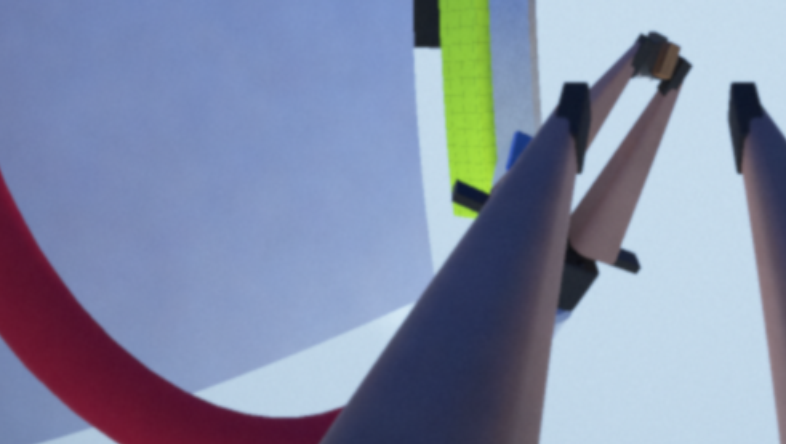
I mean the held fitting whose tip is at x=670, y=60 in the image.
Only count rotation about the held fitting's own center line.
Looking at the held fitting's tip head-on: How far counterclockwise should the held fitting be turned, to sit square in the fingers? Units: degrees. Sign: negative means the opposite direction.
-4

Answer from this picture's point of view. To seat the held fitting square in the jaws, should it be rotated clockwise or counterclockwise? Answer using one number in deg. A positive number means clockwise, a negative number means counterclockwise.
4
